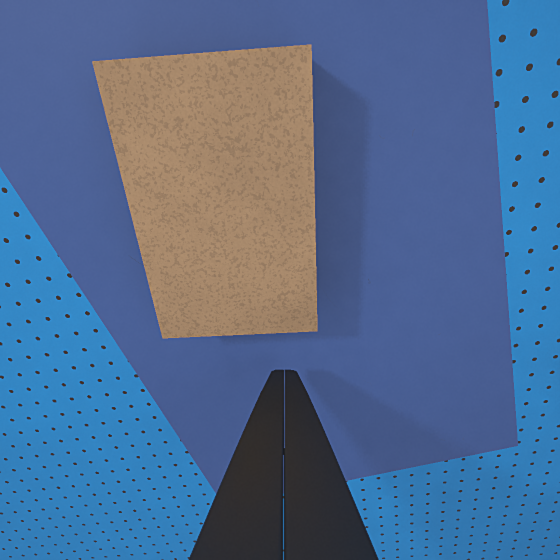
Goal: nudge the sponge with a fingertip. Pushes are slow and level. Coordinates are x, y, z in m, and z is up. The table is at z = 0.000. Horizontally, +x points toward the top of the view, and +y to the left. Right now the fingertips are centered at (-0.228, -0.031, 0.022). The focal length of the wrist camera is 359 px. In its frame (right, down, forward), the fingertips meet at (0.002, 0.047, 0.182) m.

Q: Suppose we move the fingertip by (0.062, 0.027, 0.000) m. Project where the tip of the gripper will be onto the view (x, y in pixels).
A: (222, 260)

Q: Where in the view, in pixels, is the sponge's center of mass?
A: (228, 207)

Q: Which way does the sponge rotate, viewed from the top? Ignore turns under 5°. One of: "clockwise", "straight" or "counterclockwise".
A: clockwise
